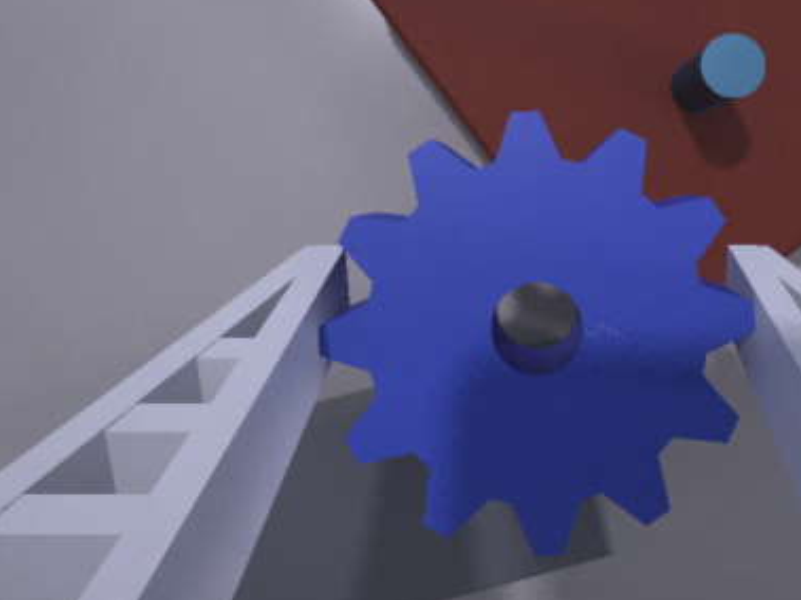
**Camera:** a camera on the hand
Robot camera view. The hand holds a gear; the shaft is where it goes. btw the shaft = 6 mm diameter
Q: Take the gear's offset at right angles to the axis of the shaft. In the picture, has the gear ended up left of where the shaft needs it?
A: Yes
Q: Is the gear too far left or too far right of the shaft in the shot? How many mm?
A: Left, 18.4 mm
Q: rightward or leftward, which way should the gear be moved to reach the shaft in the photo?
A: rightward
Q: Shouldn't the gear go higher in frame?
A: Yes
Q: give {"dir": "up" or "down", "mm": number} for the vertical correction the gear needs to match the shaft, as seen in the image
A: {"dir": "up", "mm": 21.0}
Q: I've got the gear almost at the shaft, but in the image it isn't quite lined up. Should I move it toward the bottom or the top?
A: top
